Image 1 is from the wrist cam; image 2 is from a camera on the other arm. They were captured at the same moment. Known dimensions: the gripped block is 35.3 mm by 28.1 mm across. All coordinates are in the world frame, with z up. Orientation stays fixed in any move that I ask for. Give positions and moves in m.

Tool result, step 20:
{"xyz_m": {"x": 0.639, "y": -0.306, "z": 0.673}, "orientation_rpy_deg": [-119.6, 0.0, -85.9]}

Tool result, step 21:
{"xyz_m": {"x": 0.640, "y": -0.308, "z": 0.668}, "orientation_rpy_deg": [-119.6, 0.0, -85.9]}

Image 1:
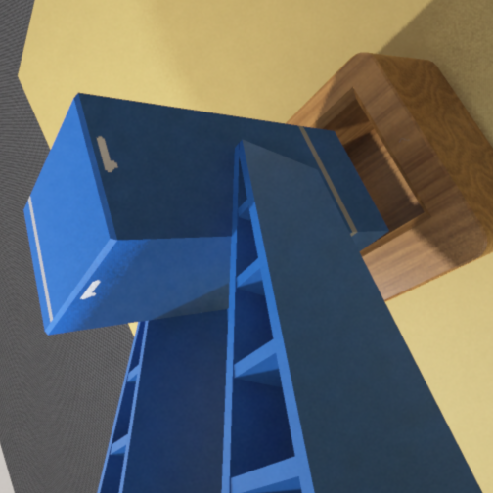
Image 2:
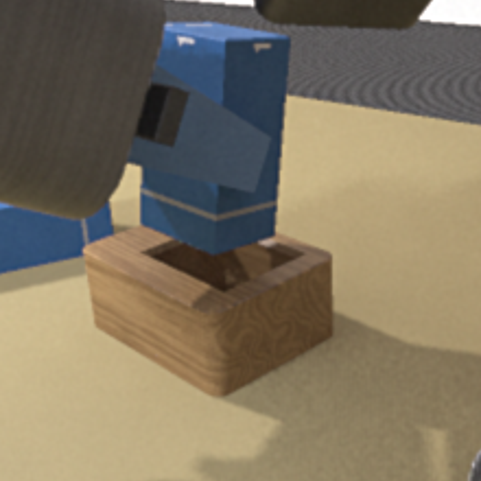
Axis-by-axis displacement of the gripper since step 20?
{"x": 0.001, "y": -0.002, "z": -0.005}
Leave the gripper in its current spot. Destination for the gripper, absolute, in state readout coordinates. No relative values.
{"x": 0.640, "y": -0.308, "z": 0.668}
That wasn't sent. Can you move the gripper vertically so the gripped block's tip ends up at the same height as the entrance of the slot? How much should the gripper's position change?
{"x": 0.000, "y": 0.000, "z": -0.010}
